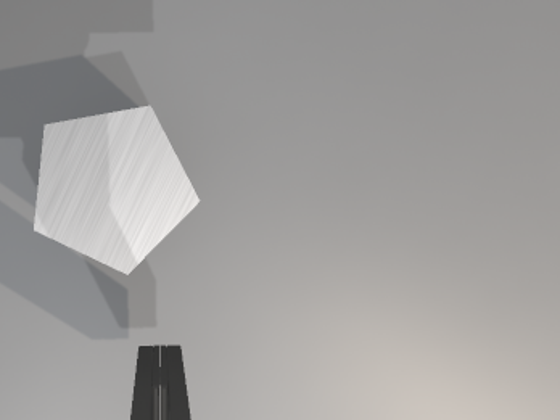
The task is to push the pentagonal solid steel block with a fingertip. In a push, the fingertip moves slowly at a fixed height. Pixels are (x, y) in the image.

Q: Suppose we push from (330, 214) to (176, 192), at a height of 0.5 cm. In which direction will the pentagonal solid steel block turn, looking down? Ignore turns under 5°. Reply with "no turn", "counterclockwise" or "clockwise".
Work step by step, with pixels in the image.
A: In the image, it goes mostly left.
The center of mass is at (115, 187).
The push's line passes through the center of mass.
Pushing left, through the center of mass, slides it with almost no turn.
Answer: no turn
